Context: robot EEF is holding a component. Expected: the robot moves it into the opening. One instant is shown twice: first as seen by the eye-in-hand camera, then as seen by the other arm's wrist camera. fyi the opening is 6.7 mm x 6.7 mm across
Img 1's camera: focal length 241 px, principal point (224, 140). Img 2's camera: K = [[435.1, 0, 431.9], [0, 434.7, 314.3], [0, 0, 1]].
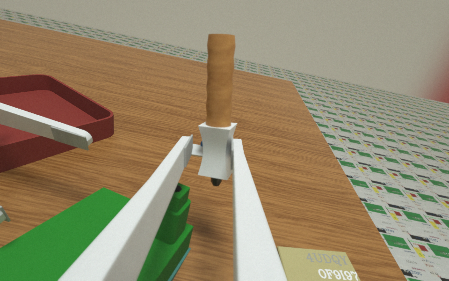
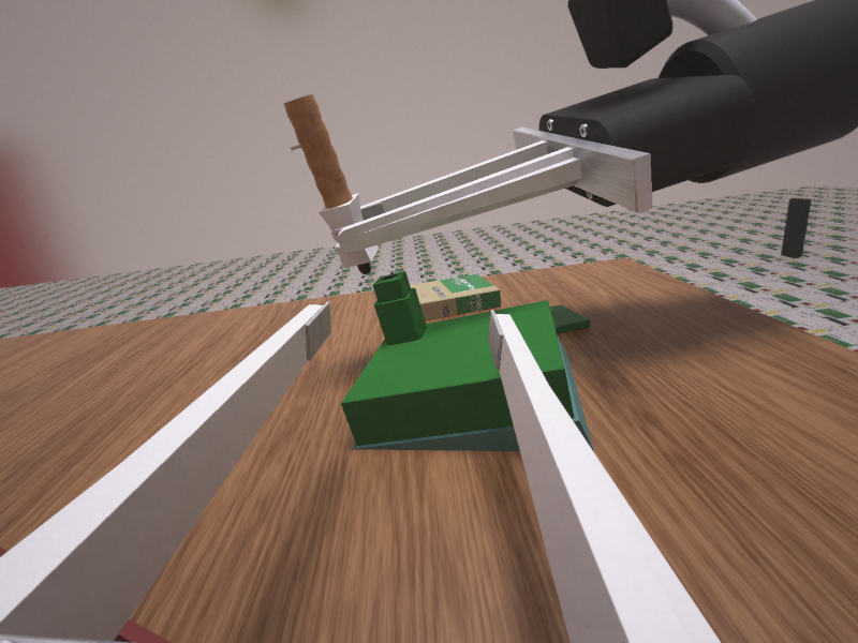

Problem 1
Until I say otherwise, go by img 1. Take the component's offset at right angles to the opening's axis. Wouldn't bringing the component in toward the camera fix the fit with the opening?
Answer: Yes
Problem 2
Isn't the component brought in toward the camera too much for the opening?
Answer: No
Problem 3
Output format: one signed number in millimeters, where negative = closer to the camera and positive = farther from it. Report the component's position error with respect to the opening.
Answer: 10.2
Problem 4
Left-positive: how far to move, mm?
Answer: 21.4 mm
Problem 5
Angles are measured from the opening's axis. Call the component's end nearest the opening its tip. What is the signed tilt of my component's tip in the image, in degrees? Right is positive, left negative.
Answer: 11°
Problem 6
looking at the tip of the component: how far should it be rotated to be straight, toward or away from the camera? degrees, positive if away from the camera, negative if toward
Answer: +3°
